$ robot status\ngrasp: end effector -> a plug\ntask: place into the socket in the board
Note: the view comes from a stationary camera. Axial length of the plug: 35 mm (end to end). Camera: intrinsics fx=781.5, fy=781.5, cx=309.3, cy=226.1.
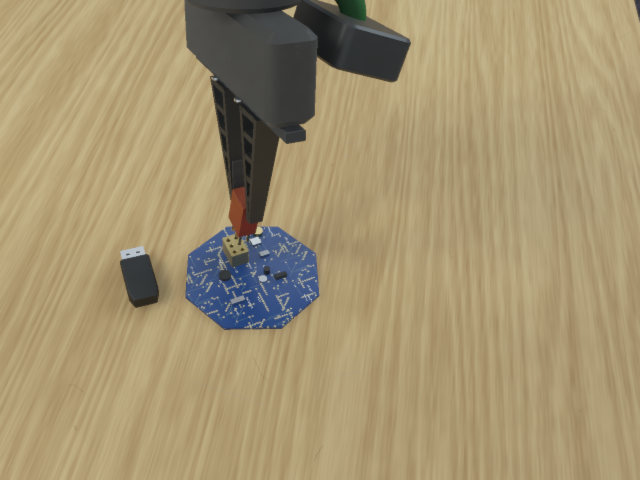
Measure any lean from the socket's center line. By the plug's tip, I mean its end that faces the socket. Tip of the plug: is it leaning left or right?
Left.
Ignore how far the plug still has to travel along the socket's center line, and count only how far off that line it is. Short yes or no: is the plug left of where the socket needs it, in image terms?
No
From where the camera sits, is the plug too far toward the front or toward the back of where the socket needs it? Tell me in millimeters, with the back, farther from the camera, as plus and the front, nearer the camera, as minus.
+1.5 mm
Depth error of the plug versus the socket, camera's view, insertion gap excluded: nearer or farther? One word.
farther
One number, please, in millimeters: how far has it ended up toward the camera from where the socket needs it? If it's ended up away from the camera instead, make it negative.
-1.5 mm
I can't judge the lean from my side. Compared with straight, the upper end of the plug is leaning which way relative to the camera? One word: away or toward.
toward
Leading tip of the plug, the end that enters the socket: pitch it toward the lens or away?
Toward the lens
